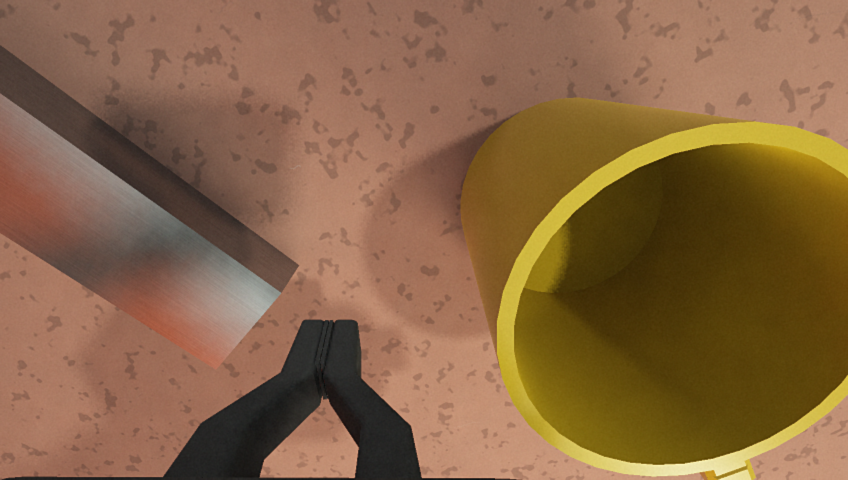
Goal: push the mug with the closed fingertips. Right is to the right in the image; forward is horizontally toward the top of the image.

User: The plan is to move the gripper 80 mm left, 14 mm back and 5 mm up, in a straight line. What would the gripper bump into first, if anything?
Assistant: Nothing

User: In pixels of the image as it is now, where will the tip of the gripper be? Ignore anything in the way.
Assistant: (71, 388)

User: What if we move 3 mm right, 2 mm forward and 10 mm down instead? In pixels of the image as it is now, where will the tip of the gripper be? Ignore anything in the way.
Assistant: (346, 315)

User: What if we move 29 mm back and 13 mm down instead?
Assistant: (345, 386)

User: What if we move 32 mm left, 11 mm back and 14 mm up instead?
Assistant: (213, 398)

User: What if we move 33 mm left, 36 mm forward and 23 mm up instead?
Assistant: (159, 263)
